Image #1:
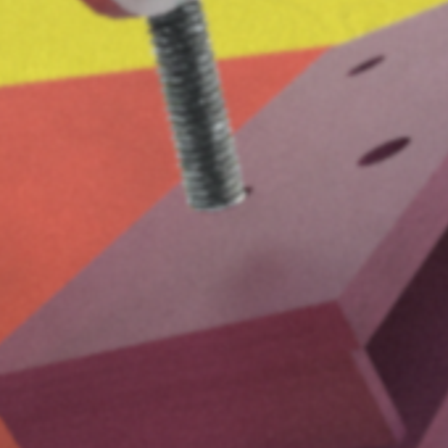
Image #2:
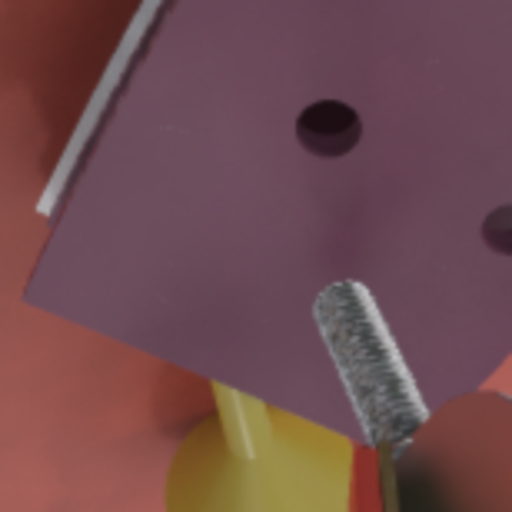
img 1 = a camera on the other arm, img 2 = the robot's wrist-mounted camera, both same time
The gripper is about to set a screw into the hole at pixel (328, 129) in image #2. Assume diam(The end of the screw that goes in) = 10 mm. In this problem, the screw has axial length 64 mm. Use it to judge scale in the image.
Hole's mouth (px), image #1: (229, 200)
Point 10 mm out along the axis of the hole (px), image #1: (204, 154)
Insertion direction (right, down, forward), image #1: [0.46, 0.85, 0.26]
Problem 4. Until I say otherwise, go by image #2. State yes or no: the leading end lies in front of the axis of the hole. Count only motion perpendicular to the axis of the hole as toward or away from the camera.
No
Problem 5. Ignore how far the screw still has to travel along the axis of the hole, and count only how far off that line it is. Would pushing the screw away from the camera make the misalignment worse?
Yes
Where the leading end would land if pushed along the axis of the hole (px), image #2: (339, 276)
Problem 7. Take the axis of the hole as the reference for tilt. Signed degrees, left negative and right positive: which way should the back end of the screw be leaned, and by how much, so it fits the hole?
-15°
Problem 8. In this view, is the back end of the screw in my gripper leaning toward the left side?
No
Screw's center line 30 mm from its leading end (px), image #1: (177, 26)
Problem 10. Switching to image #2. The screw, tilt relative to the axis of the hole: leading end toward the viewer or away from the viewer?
Toward
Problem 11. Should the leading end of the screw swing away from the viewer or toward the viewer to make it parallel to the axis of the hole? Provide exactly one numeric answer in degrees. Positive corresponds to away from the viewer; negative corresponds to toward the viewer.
6
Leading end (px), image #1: (217, 202)
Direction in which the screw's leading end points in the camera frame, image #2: [-0.27, -0.77, 0.57]
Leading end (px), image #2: (341, 302)
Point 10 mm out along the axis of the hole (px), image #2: (330, 160)
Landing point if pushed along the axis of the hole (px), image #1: (237, 239)
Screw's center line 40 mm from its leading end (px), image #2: (427, 489)
